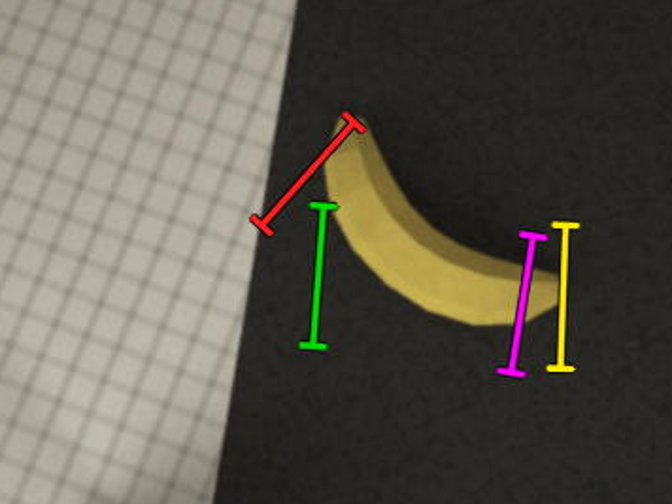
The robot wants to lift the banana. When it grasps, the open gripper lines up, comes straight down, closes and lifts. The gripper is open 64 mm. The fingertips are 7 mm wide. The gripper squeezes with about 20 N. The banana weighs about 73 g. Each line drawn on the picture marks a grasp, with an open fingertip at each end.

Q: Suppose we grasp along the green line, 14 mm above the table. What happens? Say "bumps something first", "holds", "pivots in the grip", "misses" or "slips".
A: bumps something first
